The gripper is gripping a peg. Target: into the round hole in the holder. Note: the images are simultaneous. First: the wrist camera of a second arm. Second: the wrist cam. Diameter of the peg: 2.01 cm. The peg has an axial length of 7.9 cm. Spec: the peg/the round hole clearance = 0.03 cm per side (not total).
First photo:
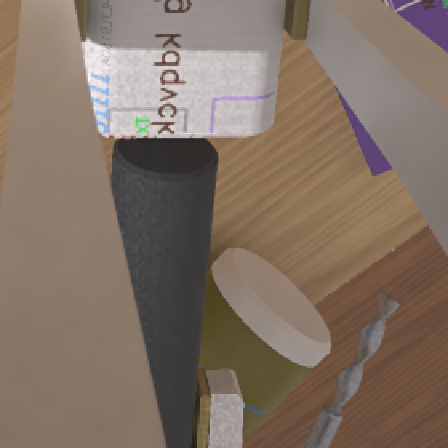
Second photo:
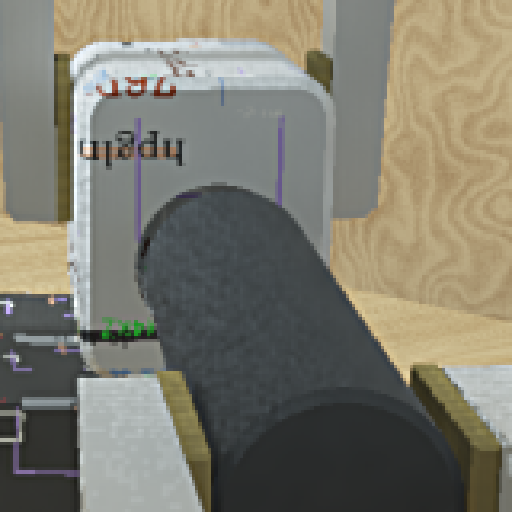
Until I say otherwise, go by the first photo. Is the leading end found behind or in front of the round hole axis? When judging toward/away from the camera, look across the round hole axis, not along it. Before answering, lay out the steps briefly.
The first photo: leading end at (165, 148), round hole at (168, 77)
The second photo: leading end at (228, 271), round hole at (216, 265)
Let g be the gap along the axis, d the offset away from the first photo's camera, and s the offset to the right in the first photo
s ≈ 0.2 mm
In the first photo it looks 13.4 mm out along the axis: 0.9 g - 0.44 d = 13.4
In the second photo it looks 1.3 mm out along the axis: 0.26 g + 0.93 d + 0.26 s = 1.3
Solving: g = 13.7 mm, d = -2.5 mm
Answer: In front
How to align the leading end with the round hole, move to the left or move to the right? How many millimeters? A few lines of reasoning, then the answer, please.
Leading end at (165, 148), round hole at (168, 77)
Gap along the axis ≈ 13.7 mm
Pushed straight in, it lands at (169, 83)
Its miss has a component of 1.2 px to the right
Scale that way ≈ 5.41 px/mm
Offset = 1.2 / 5.41 = 0.2 mm
Answer: Left, 0.2 mm
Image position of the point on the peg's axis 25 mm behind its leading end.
(157, 256)
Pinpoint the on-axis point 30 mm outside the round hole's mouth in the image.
(160, 212)
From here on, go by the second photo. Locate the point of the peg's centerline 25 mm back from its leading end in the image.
(253, 328)
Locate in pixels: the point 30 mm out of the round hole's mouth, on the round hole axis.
(247, 328)
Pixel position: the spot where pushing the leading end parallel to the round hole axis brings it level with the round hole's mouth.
(215, 246)
